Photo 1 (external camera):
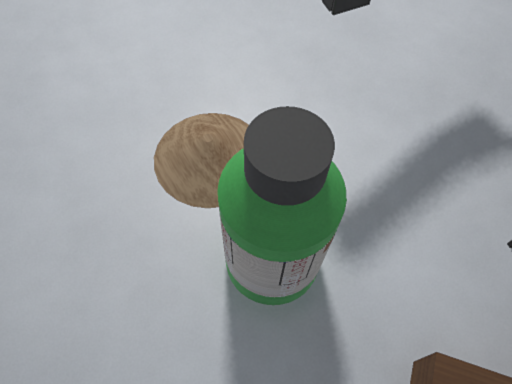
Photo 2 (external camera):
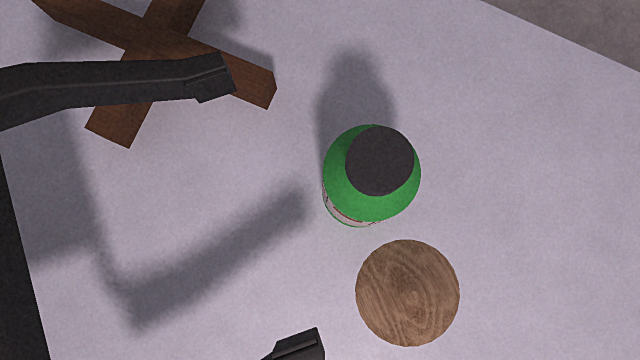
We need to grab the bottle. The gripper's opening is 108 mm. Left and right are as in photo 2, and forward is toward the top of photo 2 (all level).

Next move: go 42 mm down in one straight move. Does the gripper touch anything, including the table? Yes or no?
No
